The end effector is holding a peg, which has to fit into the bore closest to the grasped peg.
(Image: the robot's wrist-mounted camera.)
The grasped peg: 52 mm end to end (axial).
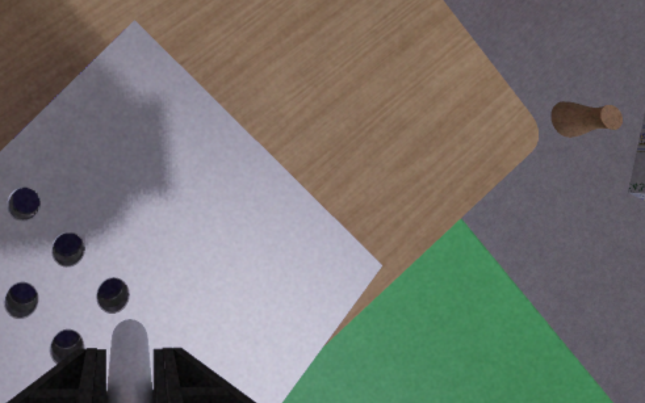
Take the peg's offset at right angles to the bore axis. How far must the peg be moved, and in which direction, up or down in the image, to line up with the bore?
0.9 mm down
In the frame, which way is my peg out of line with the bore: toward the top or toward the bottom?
top
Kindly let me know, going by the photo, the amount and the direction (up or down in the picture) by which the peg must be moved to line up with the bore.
Down, 0.9 mm
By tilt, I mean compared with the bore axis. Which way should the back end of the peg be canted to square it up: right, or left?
It should be canted right.
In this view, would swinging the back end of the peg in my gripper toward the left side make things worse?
Yes
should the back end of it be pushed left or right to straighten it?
right
